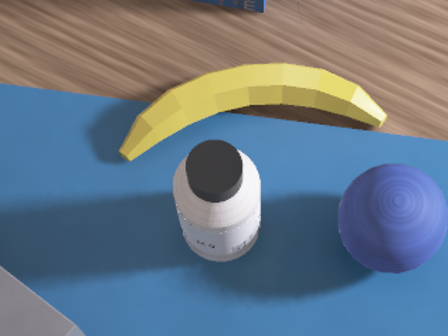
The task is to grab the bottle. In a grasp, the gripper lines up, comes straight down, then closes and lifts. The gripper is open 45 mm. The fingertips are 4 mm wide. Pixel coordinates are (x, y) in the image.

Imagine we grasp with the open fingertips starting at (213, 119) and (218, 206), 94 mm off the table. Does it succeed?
No
